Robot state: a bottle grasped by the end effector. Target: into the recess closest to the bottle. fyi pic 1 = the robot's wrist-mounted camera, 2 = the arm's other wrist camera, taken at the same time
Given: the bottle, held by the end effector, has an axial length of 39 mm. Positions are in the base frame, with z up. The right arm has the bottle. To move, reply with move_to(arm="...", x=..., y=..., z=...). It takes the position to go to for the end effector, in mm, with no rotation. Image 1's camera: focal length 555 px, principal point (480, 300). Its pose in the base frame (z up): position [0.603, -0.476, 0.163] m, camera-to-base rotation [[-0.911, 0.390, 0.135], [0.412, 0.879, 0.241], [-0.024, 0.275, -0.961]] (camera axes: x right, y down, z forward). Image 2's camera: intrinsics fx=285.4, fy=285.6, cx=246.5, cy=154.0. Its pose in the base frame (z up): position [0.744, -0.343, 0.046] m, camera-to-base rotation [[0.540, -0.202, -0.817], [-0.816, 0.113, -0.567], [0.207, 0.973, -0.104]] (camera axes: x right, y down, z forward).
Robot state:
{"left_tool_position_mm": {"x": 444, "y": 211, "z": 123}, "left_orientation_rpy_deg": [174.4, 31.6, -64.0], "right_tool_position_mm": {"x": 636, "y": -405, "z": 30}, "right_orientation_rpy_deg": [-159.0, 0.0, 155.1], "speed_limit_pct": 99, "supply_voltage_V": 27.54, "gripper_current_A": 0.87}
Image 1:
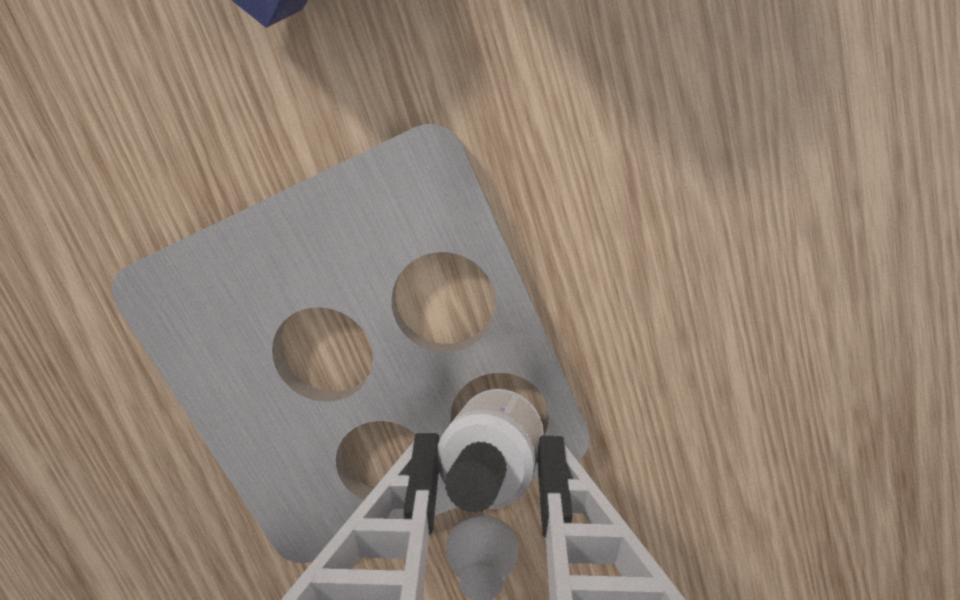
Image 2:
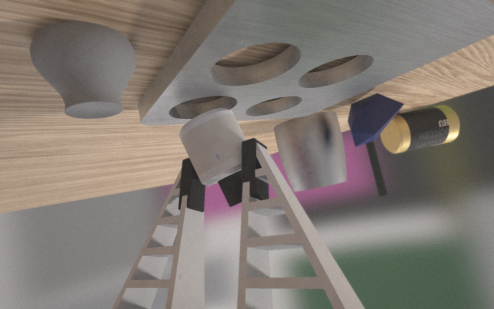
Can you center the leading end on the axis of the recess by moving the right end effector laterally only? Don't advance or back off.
move_to(arm="right", x=636, y=-406, z=30)
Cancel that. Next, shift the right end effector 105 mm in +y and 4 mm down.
move_to(arm="right", x=636, y=-300, z=26)
